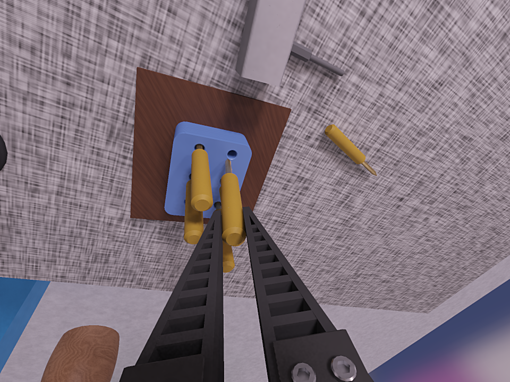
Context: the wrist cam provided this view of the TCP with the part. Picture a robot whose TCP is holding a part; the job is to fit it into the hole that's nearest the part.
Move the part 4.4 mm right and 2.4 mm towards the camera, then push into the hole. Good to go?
No. Swing the part's tail end 4° right and 5° away from the camera, pivoting on its tip. Then make that move, and push it straight in.
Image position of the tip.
[227, 158]
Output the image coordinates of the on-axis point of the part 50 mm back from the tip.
[230, 189]
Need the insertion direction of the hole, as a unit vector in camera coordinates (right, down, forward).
[-0.20, -0.56, 0.80]
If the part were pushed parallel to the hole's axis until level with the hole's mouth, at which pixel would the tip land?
[227, 158]
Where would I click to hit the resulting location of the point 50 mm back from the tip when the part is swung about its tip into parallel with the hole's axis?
[236, 194]
